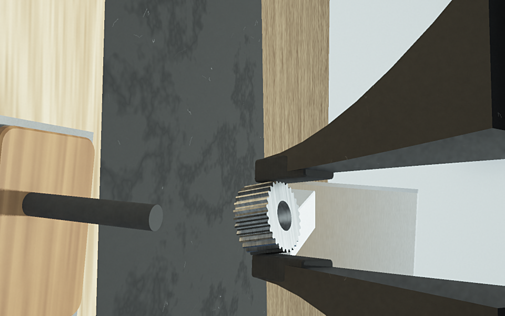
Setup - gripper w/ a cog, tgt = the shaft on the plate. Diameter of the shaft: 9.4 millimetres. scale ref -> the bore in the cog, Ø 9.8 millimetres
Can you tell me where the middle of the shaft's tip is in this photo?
[156, 217]
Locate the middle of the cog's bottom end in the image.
[252, 220]
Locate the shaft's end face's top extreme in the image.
[157, 204]
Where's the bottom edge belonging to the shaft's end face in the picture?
[154, 231]
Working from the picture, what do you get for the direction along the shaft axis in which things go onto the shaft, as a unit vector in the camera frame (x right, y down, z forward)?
[-0.94, -0.06, 0.35]
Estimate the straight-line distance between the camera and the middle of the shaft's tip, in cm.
18.4 cm
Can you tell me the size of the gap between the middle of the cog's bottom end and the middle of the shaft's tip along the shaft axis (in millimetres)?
34.9
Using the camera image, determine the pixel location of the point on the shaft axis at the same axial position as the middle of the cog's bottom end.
[248, 228]
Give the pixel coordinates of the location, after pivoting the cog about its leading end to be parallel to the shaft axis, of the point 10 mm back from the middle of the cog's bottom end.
[281, 223]
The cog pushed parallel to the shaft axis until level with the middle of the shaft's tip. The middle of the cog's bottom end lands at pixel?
[161, 210]
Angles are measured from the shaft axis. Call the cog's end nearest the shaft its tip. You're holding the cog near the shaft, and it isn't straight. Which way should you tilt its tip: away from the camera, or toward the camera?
toward
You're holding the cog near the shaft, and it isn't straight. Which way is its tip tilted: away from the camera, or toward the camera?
away
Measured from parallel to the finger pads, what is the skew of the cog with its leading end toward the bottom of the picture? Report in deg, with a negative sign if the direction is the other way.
8
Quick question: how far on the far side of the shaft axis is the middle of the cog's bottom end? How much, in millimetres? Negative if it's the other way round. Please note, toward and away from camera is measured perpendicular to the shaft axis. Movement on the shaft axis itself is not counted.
3.1
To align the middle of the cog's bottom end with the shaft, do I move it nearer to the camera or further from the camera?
nearer
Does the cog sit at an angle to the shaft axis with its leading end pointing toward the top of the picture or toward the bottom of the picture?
down
